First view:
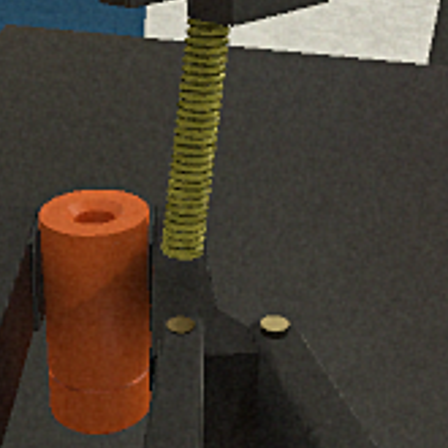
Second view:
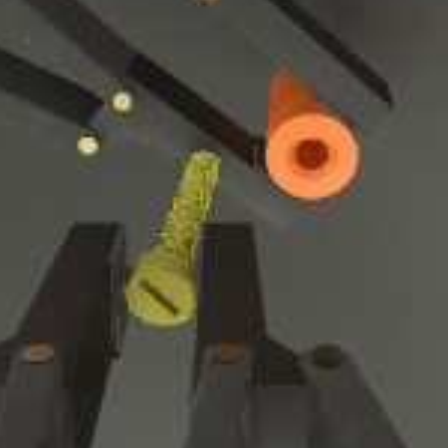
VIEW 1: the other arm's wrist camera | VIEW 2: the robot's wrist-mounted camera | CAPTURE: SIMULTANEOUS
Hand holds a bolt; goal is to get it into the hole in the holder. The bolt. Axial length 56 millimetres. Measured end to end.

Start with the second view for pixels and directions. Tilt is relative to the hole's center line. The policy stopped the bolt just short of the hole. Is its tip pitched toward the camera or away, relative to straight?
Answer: Its tip is pitched toward the camera.
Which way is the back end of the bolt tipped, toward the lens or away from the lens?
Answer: Away from the lens
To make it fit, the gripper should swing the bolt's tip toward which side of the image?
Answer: Left
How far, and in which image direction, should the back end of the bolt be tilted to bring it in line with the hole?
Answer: 3.9° to the right
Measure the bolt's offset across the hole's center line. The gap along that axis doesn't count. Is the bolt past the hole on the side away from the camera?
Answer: Yes
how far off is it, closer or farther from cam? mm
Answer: farther, 4.0 mm
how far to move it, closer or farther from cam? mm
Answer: closer, 4.0 mm
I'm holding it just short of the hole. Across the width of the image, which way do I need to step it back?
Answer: To the right.
